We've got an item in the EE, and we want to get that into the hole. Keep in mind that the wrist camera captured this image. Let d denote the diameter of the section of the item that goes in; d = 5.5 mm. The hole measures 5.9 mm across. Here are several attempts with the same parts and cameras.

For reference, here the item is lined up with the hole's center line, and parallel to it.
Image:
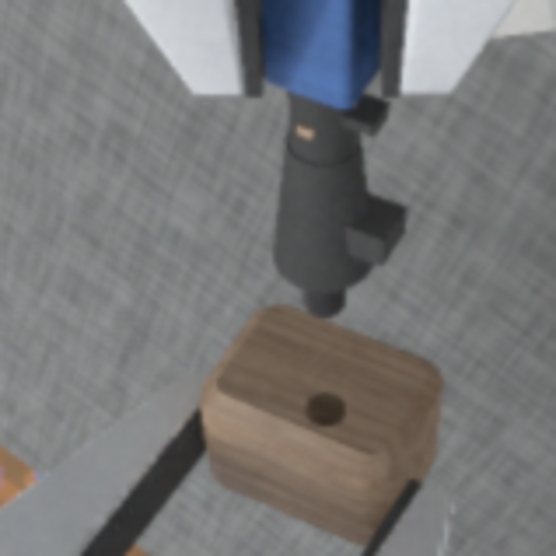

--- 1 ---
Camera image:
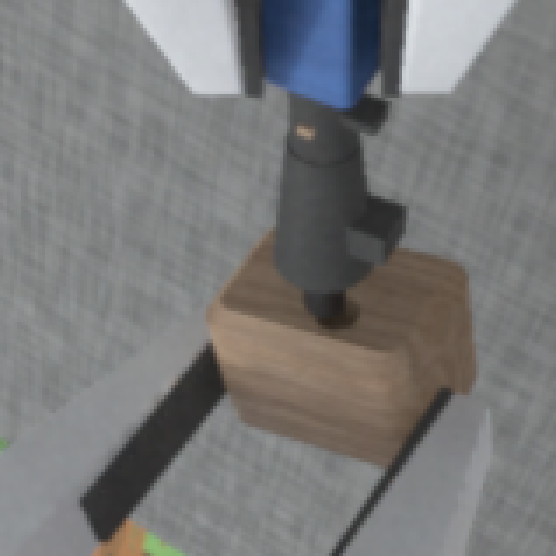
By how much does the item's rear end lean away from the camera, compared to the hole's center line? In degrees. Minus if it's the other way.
-6
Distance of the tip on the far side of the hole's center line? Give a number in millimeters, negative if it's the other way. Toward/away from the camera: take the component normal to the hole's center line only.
0.3
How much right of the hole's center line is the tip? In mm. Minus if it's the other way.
-1.3
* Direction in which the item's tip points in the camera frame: [-0.03, 0.65, 0.76]
